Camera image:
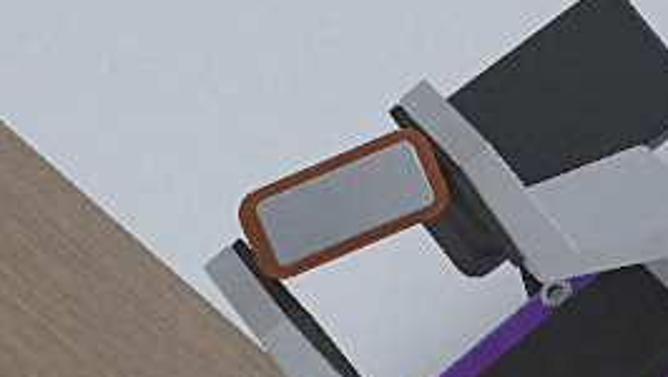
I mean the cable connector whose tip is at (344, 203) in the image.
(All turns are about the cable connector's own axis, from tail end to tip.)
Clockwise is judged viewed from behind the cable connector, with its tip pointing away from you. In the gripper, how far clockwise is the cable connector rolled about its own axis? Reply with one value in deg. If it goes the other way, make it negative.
-17

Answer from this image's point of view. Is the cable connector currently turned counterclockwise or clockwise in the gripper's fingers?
Clockwise

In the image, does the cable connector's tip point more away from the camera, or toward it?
Toward
